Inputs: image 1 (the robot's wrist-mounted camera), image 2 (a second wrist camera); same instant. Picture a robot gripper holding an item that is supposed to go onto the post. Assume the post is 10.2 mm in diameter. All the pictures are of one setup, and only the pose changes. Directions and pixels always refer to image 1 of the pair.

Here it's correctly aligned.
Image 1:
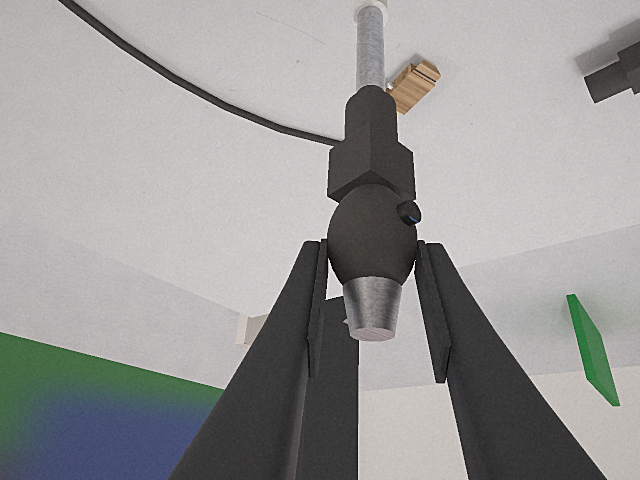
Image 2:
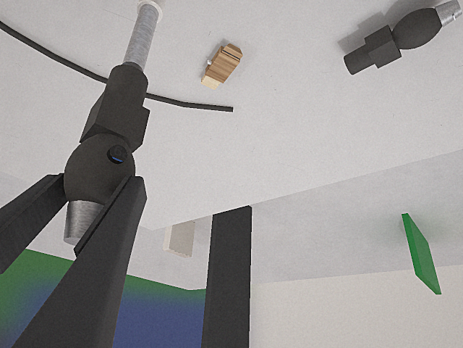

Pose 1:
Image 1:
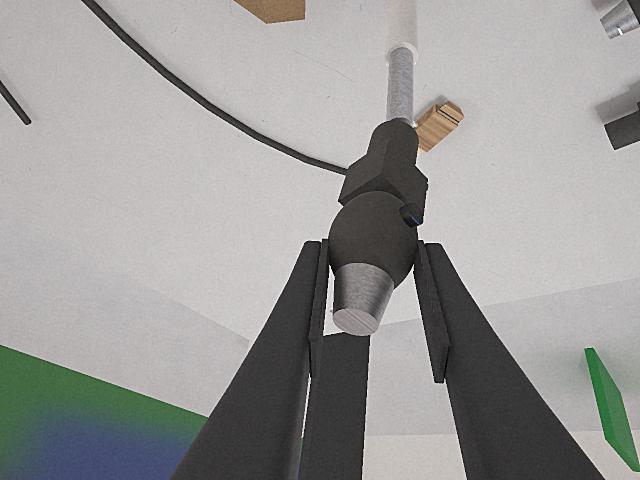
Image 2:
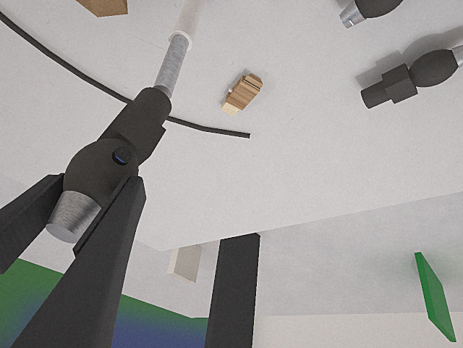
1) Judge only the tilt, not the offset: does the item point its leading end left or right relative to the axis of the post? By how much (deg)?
right, 6 degrees
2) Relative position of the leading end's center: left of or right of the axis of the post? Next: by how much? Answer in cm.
left, 0.16 cm

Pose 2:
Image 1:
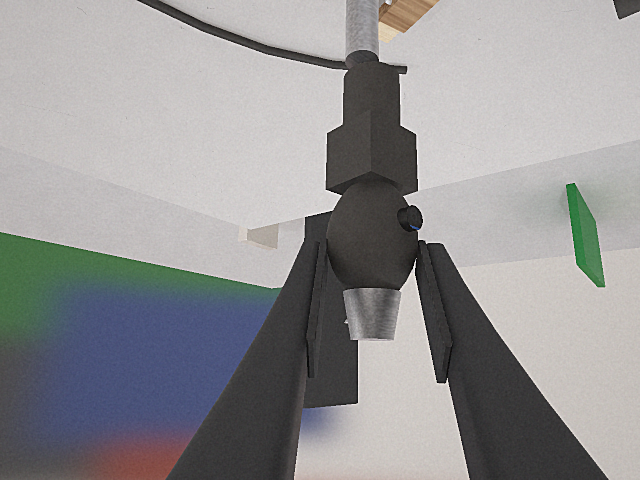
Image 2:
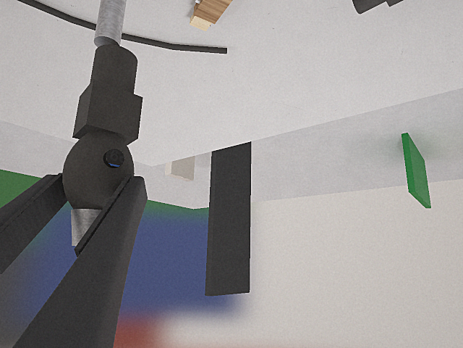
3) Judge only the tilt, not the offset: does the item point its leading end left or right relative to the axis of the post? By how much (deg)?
0 degrees
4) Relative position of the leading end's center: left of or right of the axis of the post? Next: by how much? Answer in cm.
right, 0.28 cm

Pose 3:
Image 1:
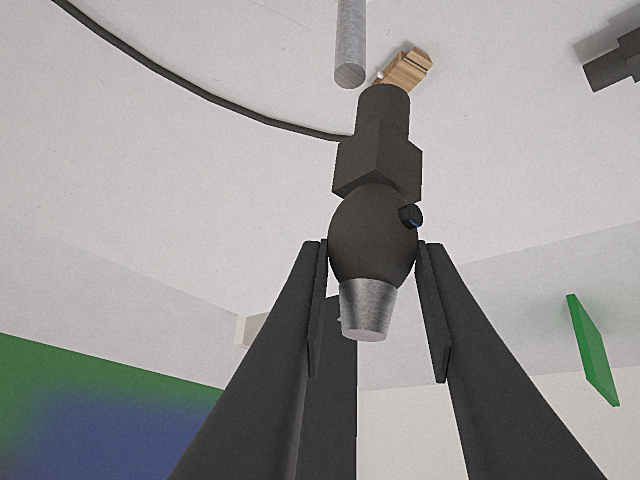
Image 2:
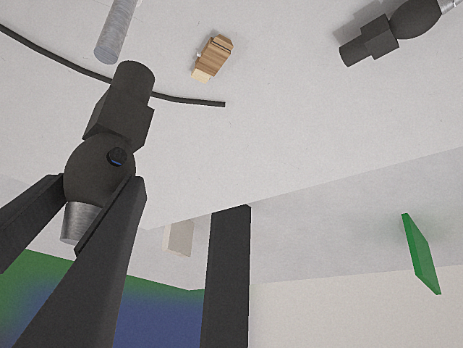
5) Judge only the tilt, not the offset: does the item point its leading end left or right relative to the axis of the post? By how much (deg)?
right, 5 degrees
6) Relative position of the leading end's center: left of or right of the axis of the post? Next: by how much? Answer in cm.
right, 1.10 cm

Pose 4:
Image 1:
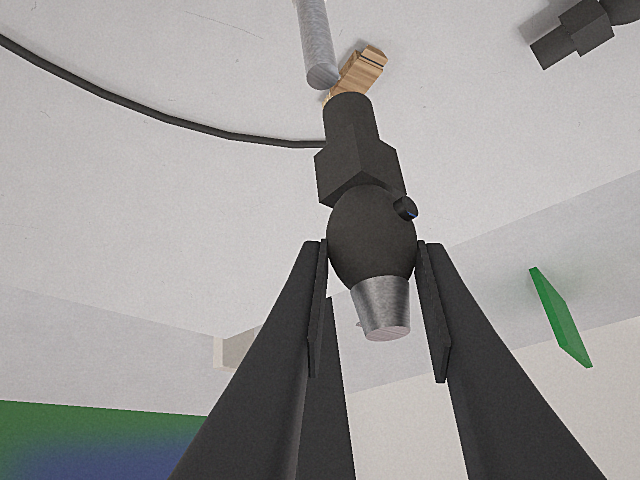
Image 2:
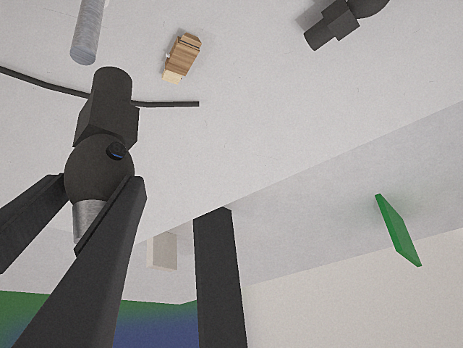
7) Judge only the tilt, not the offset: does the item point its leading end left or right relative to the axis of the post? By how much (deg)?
right, 1 degree
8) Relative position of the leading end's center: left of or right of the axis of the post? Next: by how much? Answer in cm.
right, 0.58 cm
